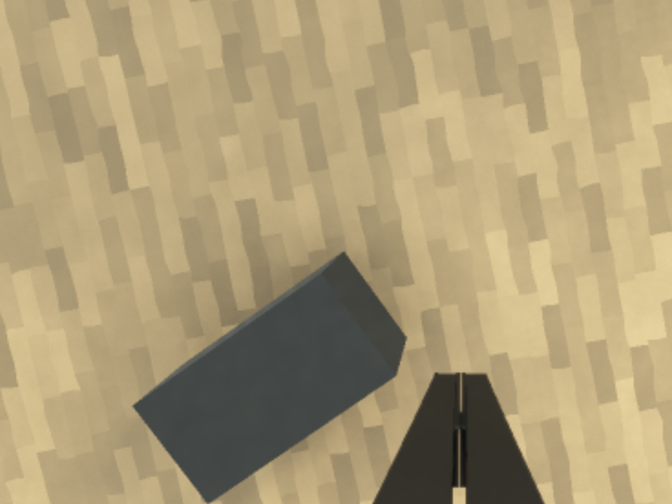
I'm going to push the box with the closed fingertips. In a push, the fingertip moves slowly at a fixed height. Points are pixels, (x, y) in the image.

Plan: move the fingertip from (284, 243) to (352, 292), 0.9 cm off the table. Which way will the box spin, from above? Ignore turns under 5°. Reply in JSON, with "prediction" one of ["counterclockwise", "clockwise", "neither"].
{"prediction": "clockwise"}
